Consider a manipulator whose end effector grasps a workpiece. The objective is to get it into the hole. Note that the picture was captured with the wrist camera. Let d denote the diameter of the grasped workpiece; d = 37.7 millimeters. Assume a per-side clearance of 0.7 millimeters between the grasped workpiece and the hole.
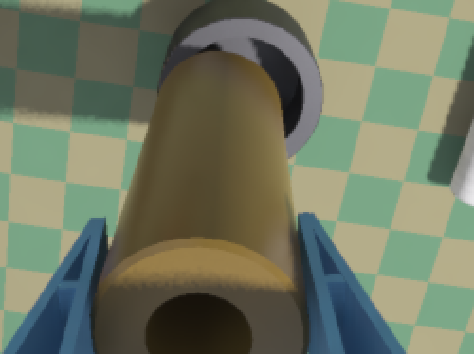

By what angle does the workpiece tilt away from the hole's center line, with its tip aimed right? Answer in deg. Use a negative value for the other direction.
1.0
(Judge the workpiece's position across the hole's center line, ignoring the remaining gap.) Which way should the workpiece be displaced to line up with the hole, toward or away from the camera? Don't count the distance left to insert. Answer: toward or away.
toward
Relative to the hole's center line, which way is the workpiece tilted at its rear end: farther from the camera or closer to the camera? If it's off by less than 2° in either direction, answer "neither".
neither
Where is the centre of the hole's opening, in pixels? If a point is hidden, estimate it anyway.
(240, 99)
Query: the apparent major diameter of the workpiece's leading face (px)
124
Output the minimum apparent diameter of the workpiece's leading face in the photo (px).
116
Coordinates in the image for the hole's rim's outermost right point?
(304, 99)
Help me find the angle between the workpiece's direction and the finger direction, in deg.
4.0
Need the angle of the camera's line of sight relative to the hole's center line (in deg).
19.4
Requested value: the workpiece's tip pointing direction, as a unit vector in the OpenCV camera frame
[0.04, -0.39, 0.92]
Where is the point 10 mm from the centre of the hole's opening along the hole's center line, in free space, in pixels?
(240, 110)
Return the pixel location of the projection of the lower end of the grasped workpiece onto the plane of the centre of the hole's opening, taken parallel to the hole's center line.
(218, 108)
